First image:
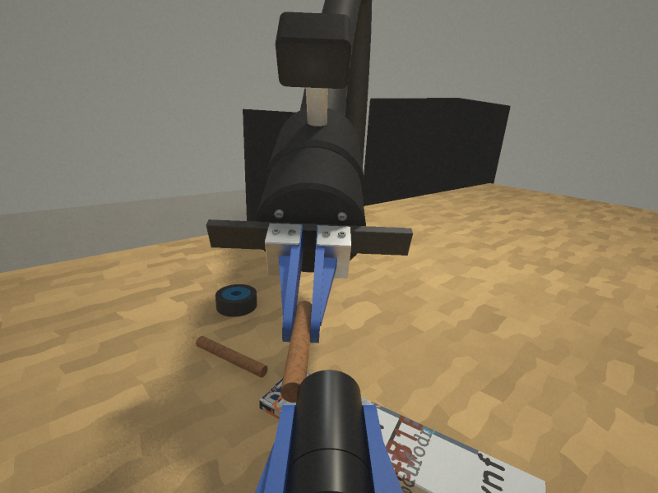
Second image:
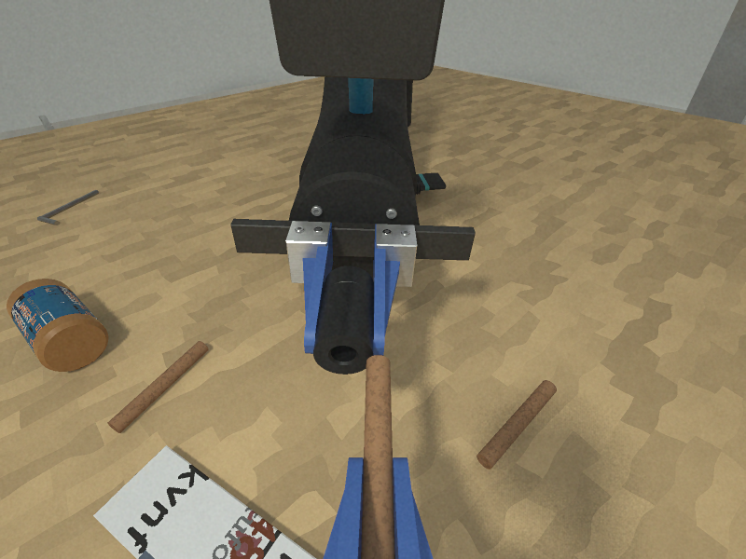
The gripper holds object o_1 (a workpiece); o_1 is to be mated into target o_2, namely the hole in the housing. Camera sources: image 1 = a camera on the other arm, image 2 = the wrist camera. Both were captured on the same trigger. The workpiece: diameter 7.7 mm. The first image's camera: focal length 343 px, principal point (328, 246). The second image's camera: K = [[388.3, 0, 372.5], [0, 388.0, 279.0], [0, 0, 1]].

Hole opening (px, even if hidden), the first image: (328, 395)
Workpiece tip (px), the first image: (292, 392)
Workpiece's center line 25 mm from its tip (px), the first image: (299, 346)
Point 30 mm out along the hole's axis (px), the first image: (328, 337)
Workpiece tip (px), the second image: (378, 362)
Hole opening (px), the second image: (343, 355)
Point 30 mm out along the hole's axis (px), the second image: (335, 443)
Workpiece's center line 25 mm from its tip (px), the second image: (378, 437)
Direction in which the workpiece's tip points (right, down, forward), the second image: [0.01, -0.67, 0.74]
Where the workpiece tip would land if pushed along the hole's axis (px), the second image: (378, 357)
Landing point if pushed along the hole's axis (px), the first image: (292, 397)

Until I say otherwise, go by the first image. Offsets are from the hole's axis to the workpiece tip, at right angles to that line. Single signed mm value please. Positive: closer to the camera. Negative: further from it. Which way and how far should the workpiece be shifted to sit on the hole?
1.4

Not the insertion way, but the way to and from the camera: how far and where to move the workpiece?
1.4 mm closer to the camera

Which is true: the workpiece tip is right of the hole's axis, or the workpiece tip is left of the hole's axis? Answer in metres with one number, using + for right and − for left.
-0.0113

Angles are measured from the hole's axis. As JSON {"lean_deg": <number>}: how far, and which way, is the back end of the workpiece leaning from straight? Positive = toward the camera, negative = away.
{"lean_deg": -3.2}

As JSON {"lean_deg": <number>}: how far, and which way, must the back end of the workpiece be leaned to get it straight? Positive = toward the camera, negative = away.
{"lean_deg": 3.2}

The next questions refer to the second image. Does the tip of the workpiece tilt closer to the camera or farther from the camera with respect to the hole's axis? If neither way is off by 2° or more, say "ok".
Closer

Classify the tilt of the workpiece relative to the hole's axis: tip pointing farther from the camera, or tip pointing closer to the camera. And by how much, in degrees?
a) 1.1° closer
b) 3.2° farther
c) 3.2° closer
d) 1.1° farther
c
